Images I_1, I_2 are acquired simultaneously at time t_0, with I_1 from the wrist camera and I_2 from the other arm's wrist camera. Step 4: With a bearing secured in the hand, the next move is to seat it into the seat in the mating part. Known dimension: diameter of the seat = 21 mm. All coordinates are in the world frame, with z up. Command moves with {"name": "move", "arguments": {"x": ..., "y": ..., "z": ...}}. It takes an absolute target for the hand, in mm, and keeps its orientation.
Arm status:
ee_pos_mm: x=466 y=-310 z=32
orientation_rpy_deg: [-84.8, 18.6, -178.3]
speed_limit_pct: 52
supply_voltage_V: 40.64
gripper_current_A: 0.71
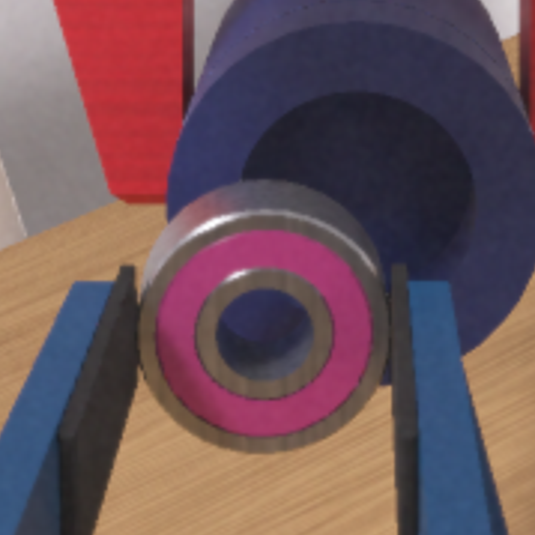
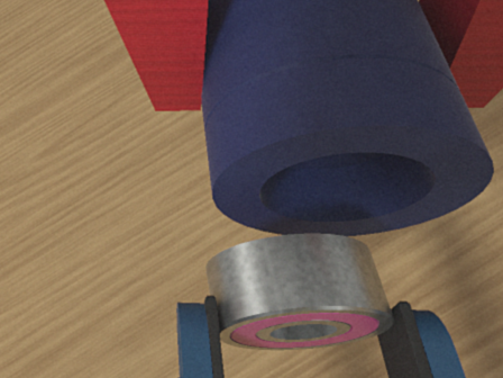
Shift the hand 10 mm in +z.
{"name": "move", "arguments": {"x": 466, "y": -310, "z": 42}}
